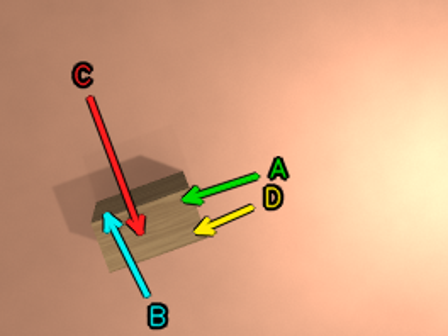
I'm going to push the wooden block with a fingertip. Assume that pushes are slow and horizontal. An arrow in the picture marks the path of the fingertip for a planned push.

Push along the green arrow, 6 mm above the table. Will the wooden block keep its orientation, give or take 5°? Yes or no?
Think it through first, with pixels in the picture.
The push goes from (256, 176) to (185, 199).
In the picture, it goes mostly left.
The center of mass is at (148, 219). Projected to the push's height, it's at (148, 212).
The push's line passes through the center of mass.
Pushing left, through the center of mass, slides it with almost no turn.
Answer: Yes
